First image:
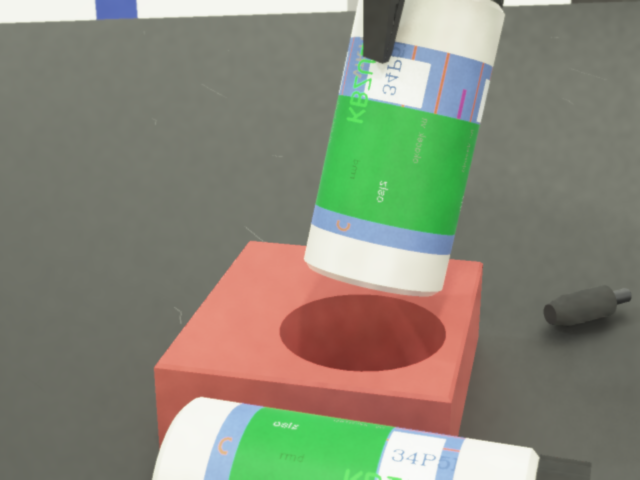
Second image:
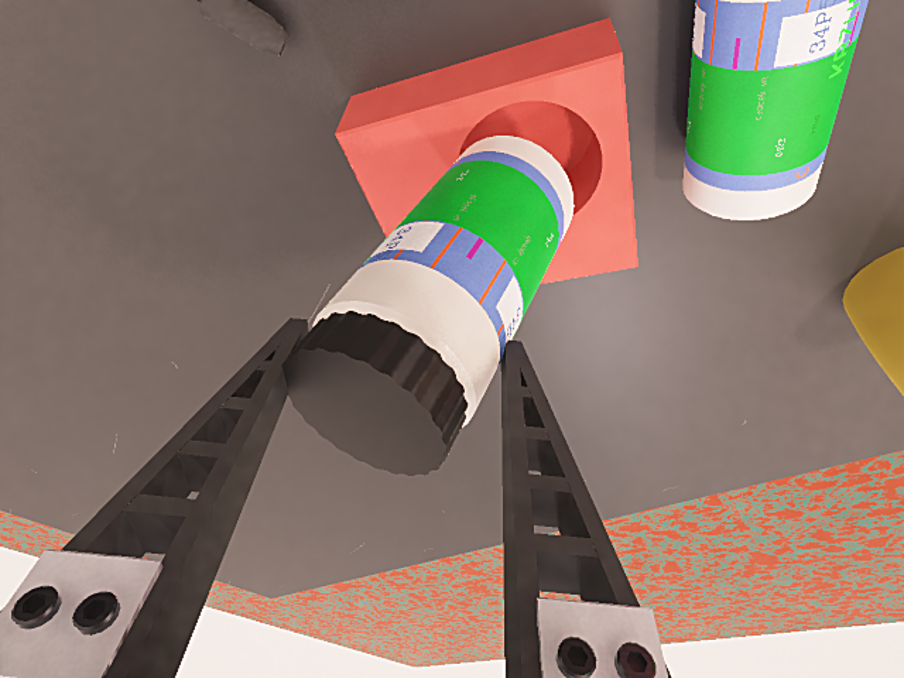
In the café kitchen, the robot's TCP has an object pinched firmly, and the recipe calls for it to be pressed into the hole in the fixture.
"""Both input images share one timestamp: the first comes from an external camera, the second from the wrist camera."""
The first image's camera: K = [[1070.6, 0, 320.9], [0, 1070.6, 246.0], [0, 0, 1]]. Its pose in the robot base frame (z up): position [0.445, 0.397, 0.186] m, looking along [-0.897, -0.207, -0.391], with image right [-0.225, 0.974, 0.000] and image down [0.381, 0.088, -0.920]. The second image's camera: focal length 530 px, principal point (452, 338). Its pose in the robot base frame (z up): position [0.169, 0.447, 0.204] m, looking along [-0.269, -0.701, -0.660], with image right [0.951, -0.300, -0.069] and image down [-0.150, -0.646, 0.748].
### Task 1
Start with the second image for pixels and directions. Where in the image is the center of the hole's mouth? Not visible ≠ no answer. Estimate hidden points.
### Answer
(528, 172)
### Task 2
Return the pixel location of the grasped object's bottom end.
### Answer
(511, 196)
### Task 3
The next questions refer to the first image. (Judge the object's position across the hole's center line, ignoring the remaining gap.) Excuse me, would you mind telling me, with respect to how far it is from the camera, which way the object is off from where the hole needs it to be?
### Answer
Too far from the camera
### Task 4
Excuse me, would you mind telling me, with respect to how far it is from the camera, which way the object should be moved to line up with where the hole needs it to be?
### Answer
Nearer the camera
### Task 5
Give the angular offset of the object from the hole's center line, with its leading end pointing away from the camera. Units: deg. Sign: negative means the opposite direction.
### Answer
-17
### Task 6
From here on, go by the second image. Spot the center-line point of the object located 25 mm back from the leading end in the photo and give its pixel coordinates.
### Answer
(485, 235)
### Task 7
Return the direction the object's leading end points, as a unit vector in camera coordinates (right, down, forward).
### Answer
[0.40, -0.66, 0.63]
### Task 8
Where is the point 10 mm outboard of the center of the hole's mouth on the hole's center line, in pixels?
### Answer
(529, 188)
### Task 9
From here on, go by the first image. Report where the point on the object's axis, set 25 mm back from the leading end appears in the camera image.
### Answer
(388, 201)
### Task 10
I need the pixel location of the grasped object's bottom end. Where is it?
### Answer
(371, 279)
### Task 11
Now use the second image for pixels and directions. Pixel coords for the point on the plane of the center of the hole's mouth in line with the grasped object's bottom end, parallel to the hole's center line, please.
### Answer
(511, 172)
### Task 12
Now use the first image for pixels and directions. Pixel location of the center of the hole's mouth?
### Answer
(362, 330)
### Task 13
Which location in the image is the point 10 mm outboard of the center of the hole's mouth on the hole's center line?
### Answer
(363, 301)
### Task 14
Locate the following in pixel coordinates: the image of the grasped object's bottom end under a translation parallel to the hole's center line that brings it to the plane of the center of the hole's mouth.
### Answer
(370, 322)
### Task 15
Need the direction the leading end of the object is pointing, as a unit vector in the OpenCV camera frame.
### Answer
[-0.21, 0.97, 0.12]
